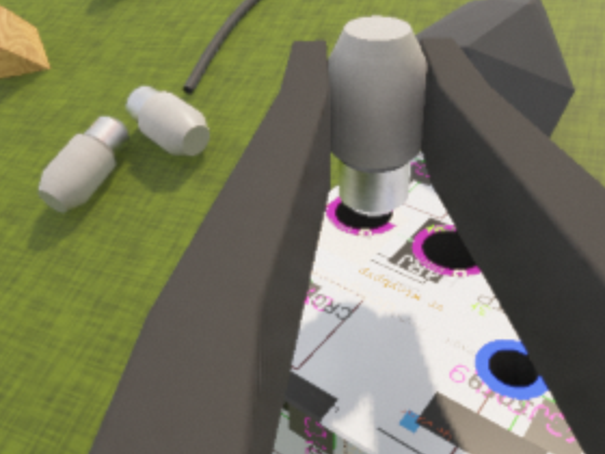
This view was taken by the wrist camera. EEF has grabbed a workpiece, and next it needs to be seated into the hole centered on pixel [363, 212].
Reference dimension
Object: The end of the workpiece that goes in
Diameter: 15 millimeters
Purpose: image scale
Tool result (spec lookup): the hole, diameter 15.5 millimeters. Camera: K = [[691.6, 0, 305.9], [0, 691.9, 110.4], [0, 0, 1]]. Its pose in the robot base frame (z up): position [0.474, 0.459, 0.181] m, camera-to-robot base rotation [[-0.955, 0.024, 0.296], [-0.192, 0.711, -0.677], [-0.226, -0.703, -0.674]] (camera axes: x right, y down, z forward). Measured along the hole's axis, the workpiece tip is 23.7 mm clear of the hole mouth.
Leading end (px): (372, 200)
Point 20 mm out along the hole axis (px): (365, 147)
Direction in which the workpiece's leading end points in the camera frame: [0.02, 0.89, 0.46]
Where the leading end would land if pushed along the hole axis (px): (370, 285)
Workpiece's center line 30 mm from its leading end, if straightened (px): (376, 72)
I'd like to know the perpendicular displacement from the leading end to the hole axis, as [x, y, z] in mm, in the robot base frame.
[6.6, -26.2, -7.7]
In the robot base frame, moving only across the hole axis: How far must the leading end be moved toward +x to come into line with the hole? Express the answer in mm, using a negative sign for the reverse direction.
6.6
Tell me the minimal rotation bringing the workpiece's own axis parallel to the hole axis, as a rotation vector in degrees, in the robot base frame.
[0, 0, 0]
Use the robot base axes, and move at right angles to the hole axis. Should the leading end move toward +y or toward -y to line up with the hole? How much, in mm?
-y, 26.2 mm
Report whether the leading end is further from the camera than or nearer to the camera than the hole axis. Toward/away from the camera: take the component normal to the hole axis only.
Nearer
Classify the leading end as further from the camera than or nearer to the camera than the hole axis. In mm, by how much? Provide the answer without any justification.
Nearer, 28.1 mm
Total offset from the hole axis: 28.1 mm
